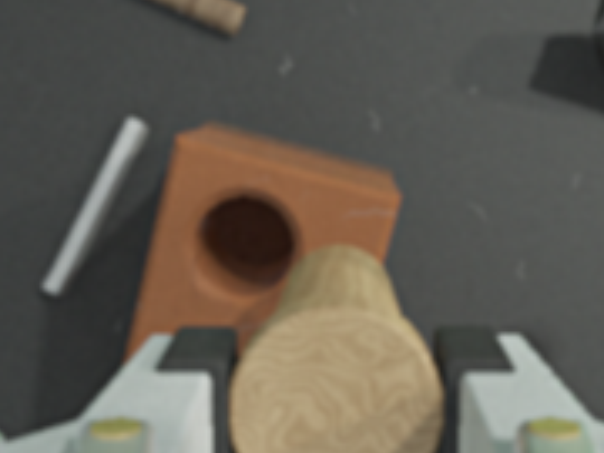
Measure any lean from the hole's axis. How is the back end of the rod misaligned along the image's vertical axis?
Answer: Tilted up
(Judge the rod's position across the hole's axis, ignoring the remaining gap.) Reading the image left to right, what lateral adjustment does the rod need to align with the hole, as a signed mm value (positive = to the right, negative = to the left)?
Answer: -19.8 mm
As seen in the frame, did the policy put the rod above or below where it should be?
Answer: Below
